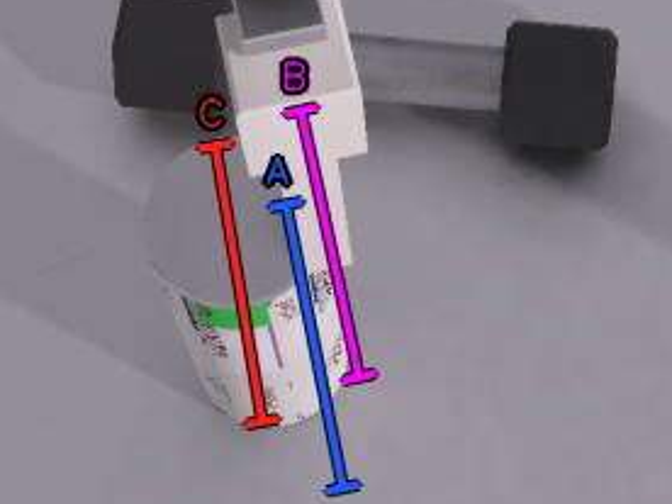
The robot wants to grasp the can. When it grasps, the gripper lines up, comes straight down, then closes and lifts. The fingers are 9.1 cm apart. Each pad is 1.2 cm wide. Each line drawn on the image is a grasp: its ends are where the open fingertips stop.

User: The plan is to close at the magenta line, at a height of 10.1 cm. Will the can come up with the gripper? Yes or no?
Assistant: No
